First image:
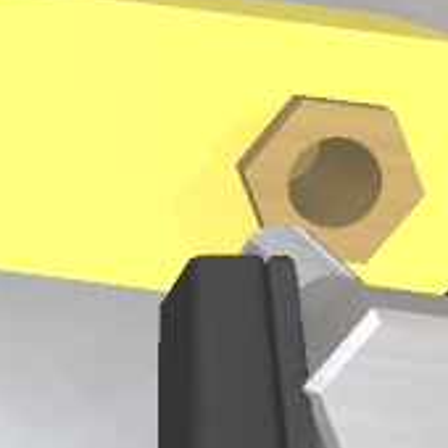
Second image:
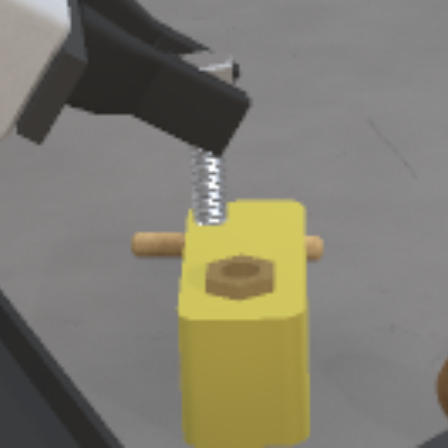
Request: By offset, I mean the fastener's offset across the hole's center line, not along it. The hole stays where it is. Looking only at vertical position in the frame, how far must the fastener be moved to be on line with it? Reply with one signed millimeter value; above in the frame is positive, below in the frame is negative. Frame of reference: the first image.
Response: +5.6 mm
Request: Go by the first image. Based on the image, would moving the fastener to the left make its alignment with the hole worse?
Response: Yes
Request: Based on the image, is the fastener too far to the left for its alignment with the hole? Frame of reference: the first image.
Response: Yes
